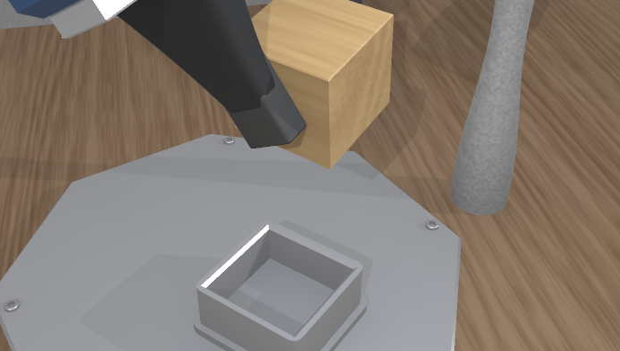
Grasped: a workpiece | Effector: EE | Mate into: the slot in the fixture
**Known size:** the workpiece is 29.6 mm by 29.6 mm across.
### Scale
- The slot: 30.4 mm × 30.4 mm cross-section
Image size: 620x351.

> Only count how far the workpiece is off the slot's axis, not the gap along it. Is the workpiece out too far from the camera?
Yes

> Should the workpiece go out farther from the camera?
No

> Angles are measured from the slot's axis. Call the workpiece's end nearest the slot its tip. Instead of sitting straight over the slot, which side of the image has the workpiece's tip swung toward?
Right

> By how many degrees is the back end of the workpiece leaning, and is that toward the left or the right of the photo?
3°, toward the left.

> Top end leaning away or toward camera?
toward

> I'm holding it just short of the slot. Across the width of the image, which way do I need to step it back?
To the left.

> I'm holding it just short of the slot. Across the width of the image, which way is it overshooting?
To the right.
